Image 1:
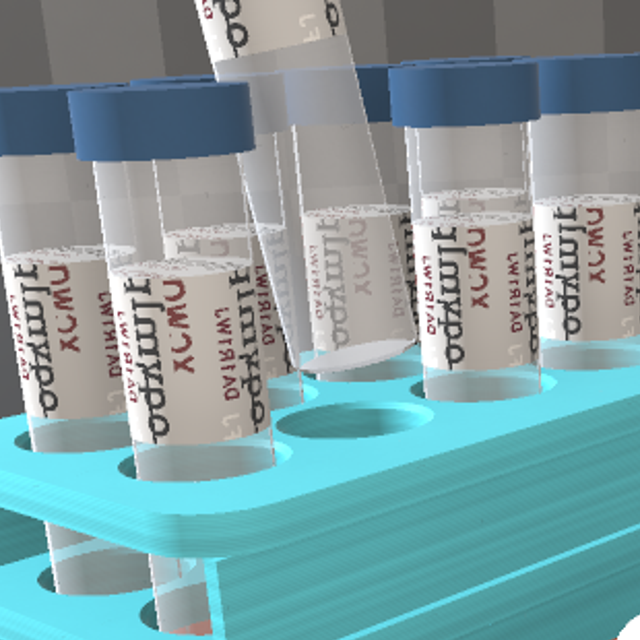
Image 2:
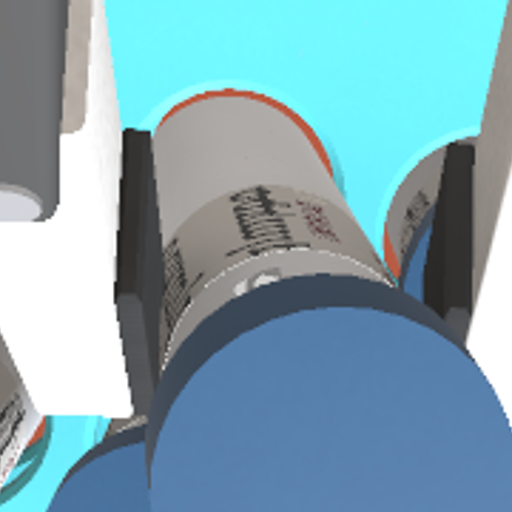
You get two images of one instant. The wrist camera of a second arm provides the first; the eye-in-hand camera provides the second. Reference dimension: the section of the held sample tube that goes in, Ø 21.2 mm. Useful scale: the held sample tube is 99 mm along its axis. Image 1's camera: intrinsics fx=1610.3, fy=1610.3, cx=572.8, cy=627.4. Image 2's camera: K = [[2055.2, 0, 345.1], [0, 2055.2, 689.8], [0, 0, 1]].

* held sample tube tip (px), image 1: (356, 356)
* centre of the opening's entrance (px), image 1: (355, 419)
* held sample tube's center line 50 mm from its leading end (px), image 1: (277, 40)
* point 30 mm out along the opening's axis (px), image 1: (338, 237)
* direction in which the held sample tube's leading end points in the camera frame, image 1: [0.19, 0.91, 0.37]
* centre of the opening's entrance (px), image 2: (231, 198)
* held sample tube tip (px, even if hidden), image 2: (228, 192)
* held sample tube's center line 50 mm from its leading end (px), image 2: (270, 306)
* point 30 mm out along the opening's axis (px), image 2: (222, 225)
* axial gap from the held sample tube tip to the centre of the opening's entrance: 10.9 mm
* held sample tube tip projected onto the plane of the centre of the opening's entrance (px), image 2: (231, 183)
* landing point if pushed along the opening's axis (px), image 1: (362, 420)

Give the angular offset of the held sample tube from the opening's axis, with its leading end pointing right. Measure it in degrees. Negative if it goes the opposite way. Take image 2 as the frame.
-6

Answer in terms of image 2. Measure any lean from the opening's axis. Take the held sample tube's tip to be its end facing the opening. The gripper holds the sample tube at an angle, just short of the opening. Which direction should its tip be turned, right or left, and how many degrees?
Right, 6 degrees

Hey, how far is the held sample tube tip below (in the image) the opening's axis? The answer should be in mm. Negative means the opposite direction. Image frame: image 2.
-1.6

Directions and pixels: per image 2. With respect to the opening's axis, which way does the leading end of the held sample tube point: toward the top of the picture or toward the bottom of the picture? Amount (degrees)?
up, 7°

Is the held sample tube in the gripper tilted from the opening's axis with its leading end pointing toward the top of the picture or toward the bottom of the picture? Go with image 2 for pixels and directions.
up

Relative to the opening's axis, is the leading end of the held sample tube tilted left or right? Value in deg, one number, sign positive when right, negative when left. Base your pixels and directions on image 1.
9

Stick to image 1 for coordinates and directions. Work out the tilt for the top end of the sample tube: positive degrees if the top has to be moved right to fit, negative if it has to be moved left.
+9°

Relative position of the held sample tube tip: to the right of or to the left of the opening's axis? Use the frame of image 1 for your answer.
right
